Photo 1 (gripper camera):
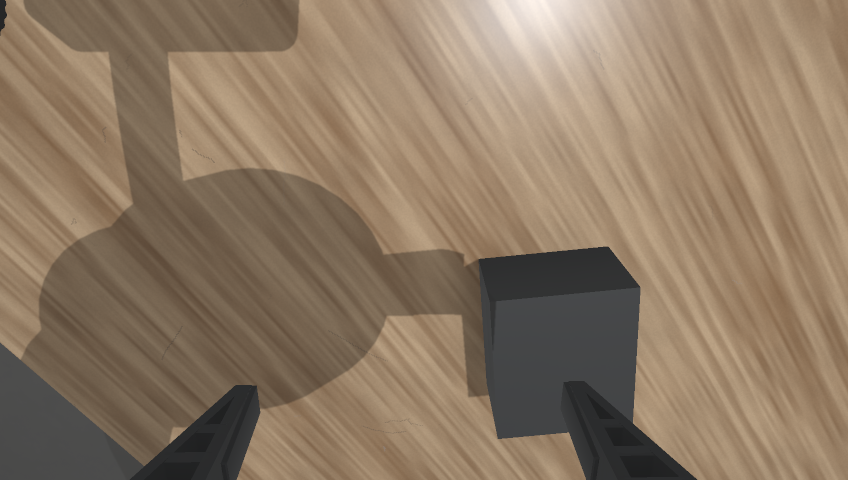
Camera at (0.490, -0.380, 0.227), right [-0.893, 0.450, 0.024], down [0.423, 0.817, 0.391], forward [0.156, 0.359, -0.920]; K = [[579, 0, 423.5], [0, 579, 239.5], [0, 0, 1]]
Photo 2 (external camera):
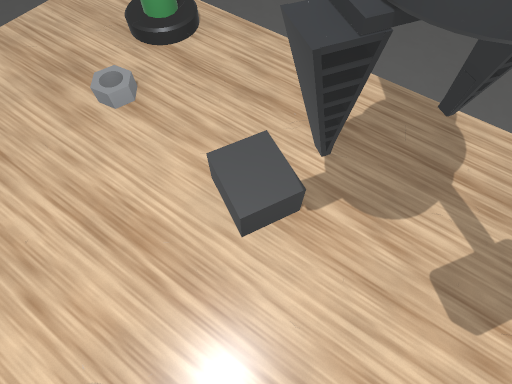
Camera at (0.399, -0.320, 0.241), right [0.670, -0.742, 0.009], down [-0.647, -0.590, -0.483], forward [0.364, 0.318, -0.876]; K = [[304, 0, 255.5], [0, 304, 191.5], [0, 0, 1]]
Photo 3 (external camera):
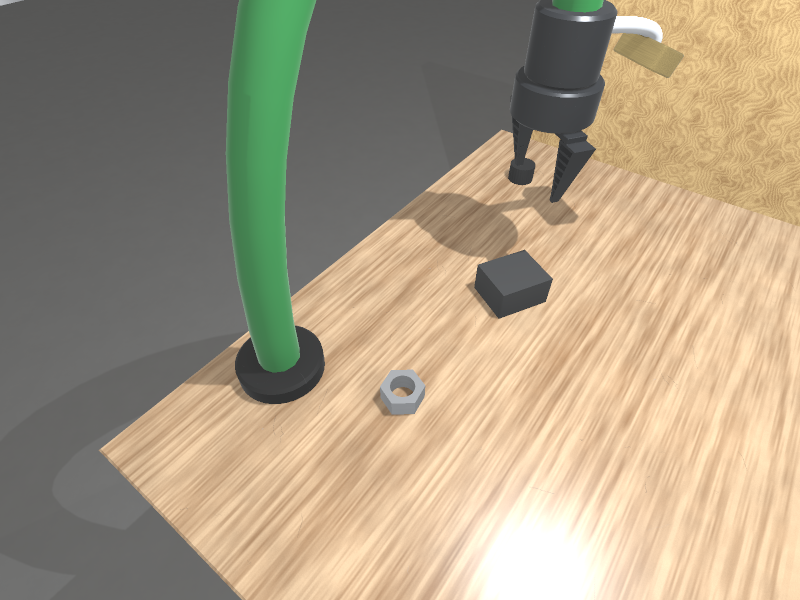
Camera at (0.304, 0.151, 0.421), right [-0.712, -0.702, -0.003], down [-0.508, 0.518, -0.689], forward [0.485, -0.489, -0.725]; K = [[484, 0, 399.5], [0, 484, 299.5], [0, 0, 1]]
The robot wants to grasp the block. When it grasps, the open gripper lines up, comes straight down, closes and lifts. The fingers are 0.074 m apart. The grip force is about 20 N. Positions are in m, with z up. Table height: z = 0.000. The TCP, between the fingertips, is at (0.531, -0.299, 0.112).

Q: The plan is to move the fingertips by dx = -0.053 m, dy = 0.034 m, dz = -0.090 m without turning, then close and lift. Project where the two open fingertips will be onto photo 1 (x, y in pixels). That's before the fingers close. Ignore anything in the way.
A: (474, 262) and (660, 261)

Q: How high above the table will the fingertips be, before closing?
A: 0.021 m

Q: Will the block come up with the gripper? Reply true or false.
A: false
